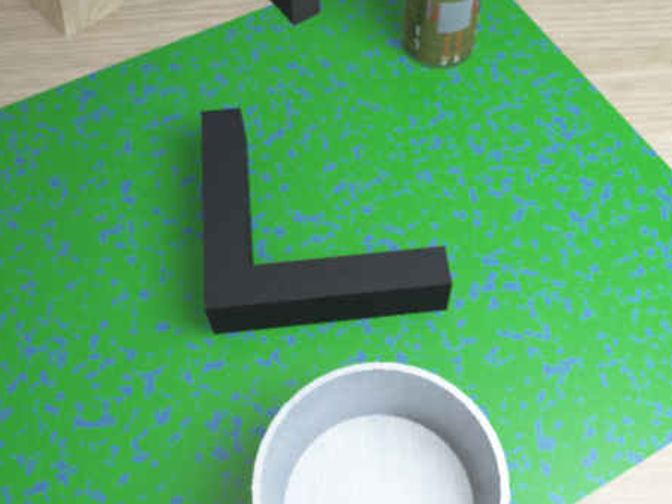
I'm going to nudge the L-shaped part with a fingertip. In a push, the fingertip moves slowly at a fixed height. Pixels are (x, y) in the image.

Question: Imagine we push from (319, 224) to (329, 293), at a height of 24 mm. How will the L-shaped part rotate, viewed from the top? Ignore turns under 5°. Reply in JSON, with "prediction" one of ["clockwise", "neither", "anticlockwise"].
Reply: {"prediction": "clockwise"}
